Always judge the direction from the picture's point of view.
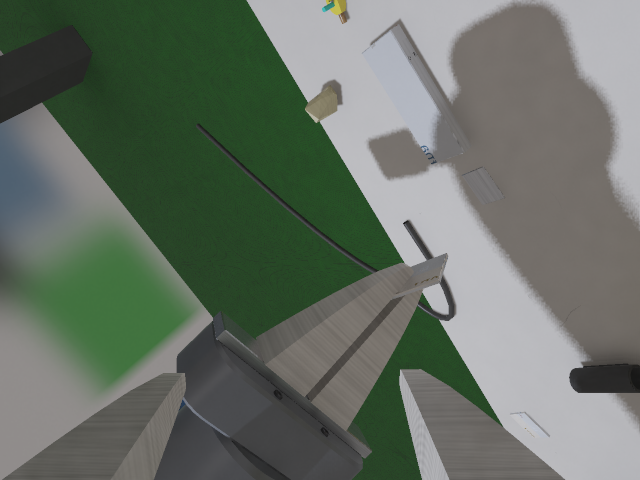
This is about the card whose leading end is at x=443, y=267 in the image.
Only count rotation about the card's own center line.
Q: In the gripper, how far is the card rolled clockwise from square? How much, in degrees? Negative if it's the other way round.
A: 12
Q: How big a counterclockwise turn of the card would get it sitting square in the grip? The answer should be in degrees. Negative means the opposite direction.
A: 12
